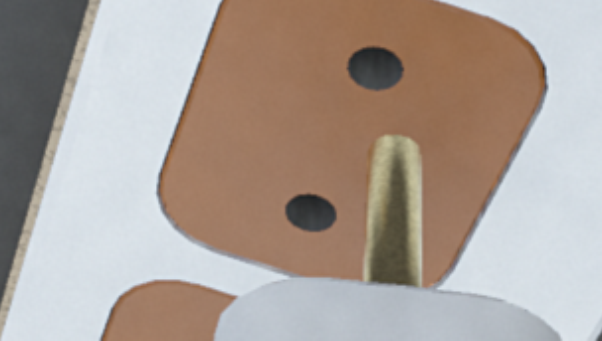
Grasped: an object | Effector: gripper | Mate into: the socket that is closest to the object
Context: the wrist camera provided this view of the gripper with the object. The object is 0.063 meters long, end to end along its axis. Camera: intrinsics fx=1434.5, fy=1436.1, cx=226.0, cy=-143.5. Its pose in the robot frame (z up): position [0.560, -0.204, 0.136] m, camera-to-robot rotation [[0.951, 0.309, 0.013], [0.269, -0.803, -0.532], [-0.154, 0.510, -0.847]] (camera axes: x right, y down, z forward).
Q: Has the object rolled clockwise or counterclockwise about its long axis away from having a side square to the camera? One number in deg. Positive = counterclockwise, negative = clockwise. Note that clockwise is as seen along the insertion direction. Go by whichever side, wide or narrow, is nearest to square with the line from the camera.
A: -4

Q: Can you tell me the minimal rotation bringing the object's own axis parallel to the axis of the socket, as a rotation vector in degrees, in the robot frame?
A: [-4, -4, 0]

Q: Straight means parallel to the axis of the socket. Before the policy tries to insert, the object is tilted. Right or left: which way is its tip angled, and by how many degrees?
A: Left, 3 degrees

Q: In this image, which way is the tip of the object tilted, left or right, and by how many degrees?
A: Left, 3 degrees

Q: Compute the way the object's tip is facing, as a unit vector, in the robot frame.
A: [-0.07, 0.08, -0.99]

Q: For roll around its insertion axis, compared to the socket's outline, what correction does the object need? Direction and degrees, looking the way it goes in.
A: Clockwise 13°

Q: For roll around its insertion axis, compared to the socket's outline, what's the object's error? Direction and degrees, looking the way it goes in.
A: Counterclockwise 13°

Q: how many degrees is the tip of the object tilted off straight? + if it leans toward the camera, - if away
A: +5°

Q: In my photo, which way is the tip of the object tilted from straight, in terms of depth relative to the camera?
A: Toward the camera

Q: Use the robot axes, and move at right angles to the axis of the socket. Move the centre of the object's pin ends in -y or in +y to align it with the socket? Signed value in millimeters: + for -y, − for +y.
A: 1.0

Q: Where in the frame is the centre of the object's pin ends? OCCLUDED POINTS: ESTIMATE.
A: (383,224)

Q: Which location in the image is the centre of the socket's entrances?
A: (341,143)

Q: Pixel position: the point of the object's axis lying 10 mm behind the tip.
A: (381,323)

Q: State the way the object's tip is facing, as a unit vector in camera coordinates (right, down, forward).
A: [0.11, -0.59, 0.80]

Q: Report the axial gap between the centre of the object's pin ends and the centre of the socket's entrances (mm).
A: 9.3

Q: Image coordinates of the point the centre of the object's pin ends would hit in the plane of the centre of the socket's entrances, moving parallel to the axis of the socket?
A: (390,150)
